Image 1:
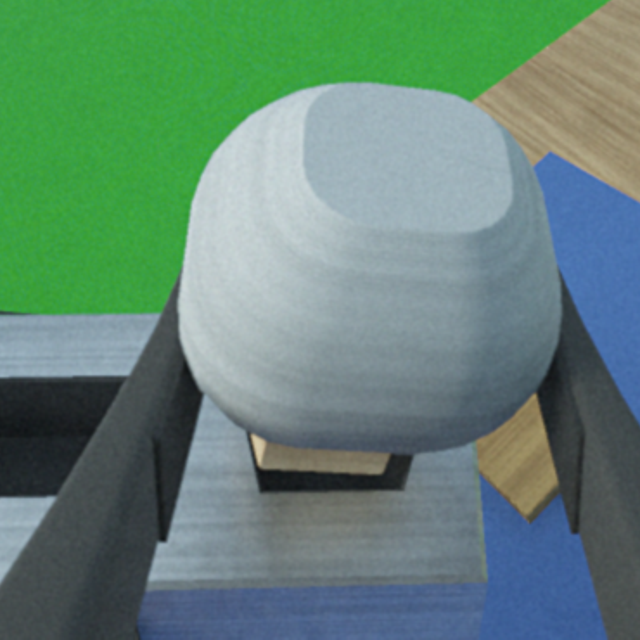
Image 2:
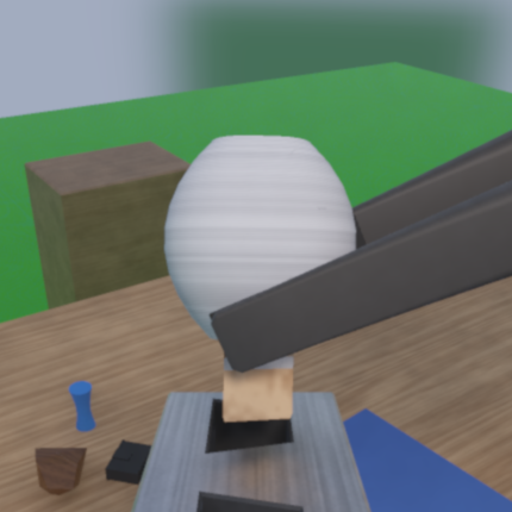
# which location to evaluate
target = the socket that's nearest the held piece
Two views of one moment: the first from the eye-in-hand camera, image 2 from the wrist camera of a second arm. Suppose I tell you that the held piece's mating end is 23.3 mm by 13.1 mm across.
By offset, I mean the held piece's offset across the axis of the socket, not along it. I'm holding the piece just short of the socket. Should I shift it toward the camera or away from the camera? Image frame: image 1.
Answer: I should shift it away from the camera.

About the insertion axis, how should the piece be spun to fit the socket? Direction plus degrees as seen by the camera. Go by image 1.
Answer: CW 2°

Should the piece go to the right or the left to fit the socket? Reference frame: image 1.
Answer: It should go to the right.

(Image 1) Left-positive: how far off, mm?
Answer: 2 mm

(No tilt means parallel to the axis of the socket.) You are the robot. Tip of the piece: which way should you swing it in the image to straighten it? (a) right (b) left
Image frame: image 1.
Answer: a

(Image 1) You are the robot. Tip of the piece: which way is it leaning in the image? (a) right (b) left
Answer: b

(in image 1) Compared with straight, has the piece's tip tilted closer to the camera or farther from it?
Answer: Farther from the camera.

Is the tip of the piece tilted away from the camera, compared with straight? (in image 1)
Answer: Yes

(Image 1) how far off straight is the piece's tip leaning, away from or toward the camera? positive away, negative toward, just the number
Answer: +2°
